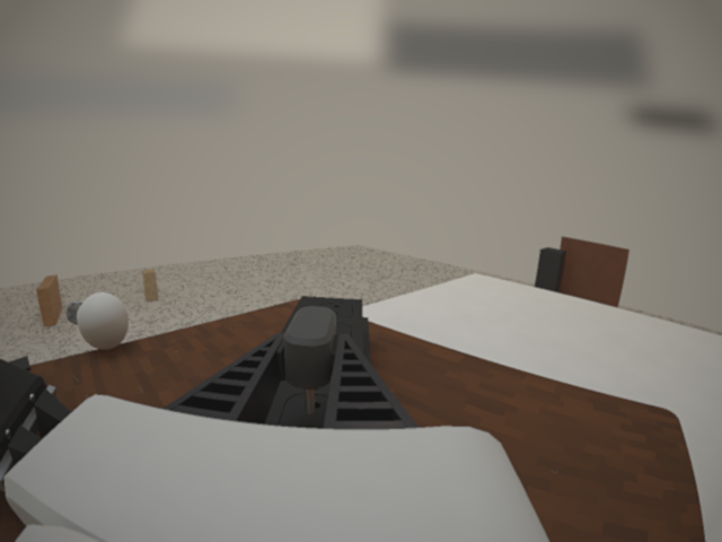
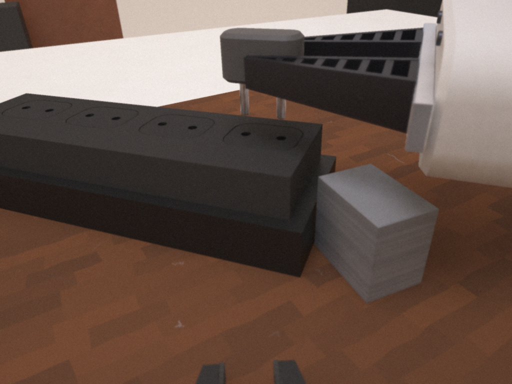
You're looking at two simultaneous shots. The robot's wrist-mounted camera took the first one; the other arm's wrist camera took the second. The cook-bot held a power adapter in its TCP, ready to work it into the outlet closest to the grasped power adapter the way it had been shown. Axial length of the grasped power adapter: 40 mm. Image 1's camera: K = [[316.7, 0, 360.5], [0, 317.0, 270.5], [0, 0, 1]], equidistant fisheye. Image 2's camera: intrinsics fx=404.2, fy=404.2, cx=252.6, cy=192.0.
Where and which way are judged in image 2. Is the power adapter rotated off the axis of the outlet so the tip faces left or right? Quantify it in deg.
0 deg
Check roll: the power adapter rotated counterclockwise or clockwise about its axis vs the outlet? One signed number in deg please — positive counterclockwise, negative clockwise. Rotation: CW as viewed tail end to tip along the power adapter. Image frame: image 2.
0
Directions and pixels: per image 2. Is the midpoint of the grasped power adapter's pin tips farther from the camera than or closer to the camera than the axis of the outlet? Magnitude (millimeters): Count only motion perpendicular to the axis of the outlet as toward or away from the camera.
0 mm
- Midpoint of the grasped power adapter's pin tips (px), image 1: [312, 399]
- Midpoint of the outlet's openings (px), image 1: [313, 416]
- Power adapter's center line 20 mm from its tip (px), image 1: [312, 362]
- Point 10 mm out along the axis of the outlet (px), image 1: [312, 400]
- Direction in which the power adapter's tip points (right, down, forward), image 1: [-0.06, 0.97, 0.23]
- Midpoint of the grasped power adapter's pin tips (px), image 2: [262, 116]
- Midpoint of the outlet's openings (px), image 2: [263, 136]
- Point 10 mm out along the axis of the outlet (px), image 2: [262, 117]
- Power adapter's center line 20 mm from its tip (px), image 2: [262, 75]
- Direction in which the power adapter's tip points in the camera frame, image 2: [0.03, 0.85, 0.52]
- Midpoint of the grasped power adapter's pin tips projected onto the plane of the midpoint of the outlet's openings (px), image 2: [263, 136]
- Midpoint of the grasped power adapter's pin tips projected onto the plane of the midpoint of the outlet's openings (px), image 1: [312, 416]
